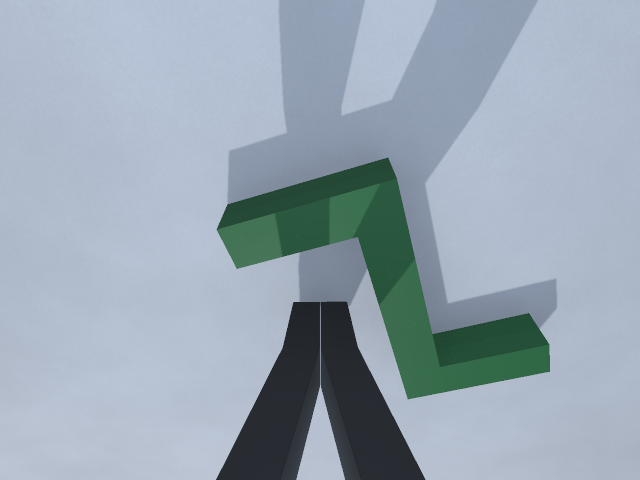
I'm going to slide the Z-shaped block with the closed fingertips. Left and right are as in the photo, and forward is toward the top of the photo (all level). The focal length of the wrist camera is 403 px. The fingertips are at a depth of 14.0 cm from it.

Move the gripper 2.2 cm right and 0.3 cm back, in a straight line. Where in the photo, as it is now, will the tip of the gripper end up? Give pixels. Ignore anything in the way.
[382, 328]

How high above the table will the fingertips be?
0.9 cm

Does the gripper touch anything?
Yes

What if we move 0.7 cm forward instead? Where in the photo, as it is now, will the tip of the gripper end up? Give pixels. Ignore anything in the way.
[320, 305]
